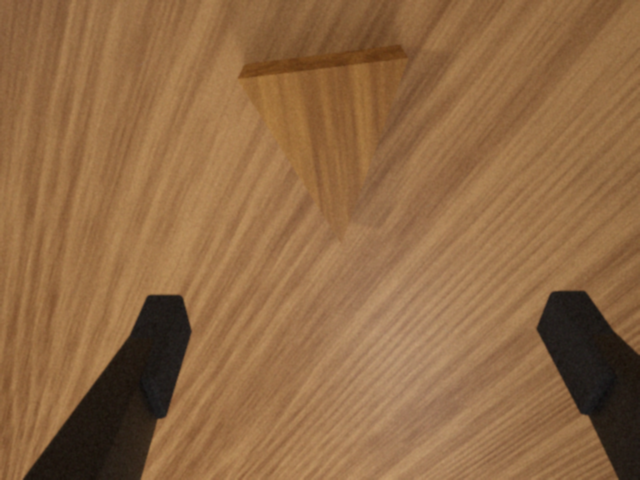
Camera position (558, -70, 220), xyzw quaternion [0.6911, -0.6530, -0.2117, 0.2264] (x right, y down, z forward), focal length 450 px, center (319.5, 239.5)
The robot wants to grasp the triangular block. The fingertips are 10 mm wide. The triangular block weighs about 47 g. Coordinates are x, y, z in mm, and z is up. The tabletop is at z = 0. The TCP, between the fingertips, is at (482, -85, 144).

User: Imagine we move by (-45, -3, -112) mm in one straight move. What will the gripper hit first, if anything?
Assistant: Nothing

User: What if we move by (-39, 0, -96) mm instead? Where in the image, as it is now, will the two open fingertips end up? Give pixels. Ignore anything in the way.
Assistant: (246, 222) and (427, 220)

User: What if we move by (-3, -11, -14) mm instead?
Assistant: (243, 283) and (556, 280)

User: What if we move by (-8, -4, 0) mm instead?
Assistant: (207, 336) and (546, 333)

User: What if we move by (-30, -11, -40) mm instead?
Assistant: (257, 292) and (496, 290)

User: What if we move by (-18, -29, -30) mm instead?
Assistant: (309, 287) and (573, 284)

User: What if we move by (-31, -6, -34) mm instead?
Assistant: (239, 305) and (486, 303)

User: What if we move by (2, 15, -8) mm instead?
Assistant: (133, 280) and (470, 277)
